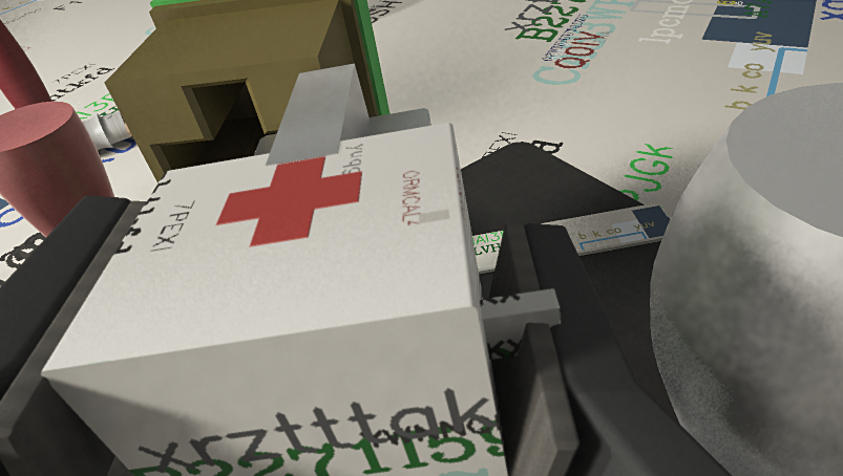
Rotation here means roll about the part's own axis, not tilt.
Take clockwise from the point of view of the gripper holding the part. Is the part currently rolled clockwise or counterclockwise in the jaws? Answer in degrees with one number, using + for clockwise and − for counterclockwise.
-16
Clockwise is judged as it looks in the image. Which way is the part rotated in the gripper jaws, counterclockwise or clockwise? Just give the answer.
Counterclockwise
